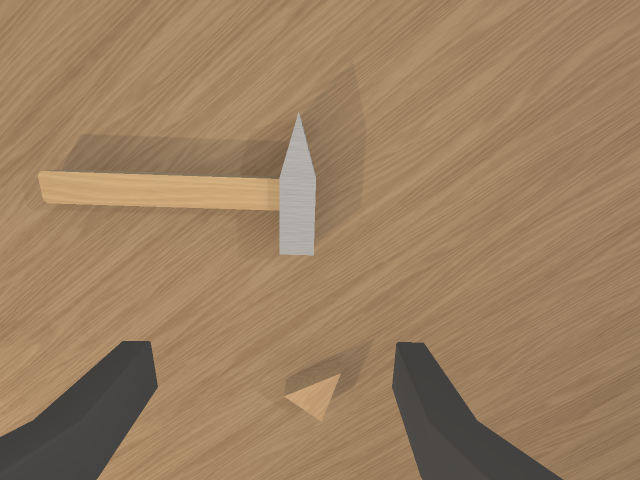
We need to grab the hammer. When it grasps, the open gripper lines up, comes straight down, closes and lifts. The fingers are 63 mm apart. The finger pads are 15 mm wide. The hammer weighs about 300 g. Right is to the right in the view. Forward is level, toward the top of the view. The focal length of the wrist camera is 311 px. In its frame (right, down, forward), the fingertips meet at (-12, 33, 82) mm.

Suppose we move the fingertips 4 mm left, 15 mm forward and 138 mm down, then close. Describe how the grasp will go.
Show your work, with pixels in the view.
Open fingertips: (246, 209) and (339, 210)
Their height above the table: 9 mm
Way in: a finger hits the hammer at (243, 201).
Answer: A finger hits the hammer on the way in.

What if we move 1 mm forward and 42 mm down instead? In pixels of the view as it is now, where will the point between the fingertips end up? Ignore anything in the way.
(288, 291)

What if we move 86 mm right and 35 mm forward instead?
(636, 235)

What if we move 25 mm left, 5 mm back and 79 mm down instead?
(246, 269)

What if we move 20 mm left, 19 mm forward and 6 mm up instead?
(180, 313)
